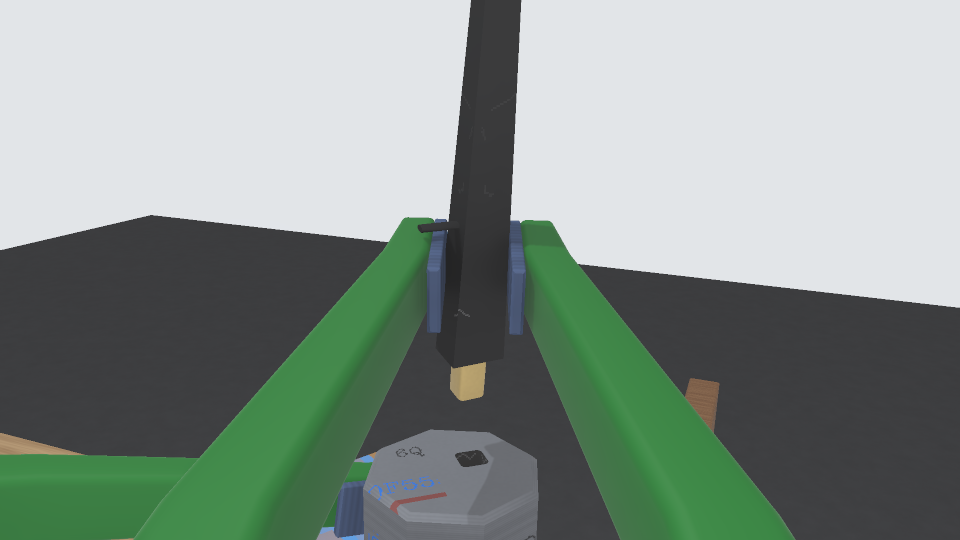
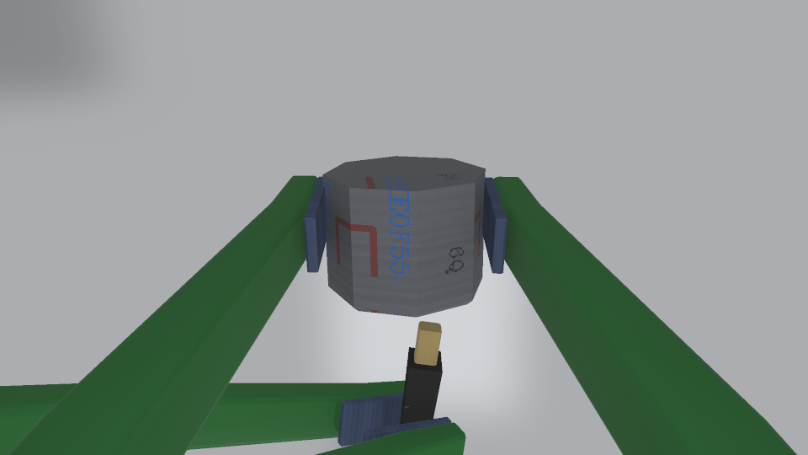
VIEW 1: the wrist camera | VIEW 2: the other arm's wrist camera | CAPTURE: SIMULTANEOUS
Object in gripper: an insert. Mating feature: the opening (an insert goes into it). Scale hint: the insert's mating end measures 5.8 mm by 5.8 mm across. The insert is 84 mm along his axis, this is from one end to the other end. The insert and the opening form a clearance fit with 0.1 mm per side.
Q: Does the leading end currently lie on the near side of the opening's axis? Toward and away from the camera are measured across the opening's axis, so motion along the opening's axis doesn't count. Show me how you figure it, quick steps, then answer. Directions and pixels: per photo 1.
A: Photo 1: leading end at (466, 392), opening at (471, 458)
Photo 2: leading end at (430, 326), opening at (414, 278)
Let g be the gap along the axis, d the offset away from photo 1's camera, and s the offset to the right in photo 1
s ≈ -1.4 mm
In photo 1 it looks 13.4 mm out along the axis: 0.87 g + 0.5 d = 13.4
In photo 2 it looks 3.9 mm across the axis (right is positive): 0.89 d - 0.45 s = 3.9
Solving: g = 13.3 mm, d = 3.7 mm
Final answer: No
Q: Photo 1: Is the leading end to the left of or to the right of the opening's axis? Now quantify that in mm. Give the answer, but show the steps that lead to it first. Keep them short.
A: Leading end at (466, 392), opening at (471, 458)
Gap along the axis ≈ 13.3 mm
Pushed straight in, it lands at (465, 449)
Its miss has a component of 6.4 px left
Scale that way ≈ 4.73 px/mm
Offset = 6.4 / 4.73 = 1.4 mm
Final answer: Left, 1.4 mm
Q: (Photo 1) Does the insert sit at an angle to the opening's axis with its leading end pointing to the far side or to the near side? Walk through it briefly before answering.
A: If it were straight, the insert would be seen about 65° from end-on
It's seen about 57° from end-on
Its tail end leans 65 - 57 = 8° to the near side, so its leading end points to the far side
Final answer: Far side
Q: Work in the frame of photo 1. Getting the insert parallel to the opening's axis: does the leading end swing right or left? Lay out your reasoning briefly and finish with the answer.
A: Leading end at (466, 392)
50 mm back along its center line: (484, 159)
If it were straight, that would be at (471, 151)
The difference has a component of 12.6 px right
At about 5.36 px/mm, that's 12.6 / 5.36 = 2.4 mm
Its tail end leans asin(2.4 / 50) = 3° that way, so its leading end points left
Final answer: Right
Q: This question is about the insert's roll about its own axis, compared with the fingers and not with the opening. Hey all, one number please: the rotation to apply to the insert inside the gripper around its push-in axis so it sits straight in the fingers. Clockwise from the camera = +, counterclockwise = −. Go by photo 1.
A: 27°
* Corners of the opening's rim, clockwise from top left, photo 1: (453, 453), (480, 449), (489, 463), (462, 467)
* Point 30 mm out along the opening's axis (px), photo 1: (474, 323)
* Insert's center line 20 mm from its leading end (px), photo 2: (419, 395)
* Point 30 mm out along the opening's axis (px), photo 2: (415, 385)
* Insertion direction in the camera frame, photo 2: [-0.01, -0.95, -0.30]
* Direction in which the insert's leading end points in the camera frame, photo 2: [0.13, -0.95, -0.28]
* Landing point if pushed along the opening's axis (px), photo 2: (430, 277)
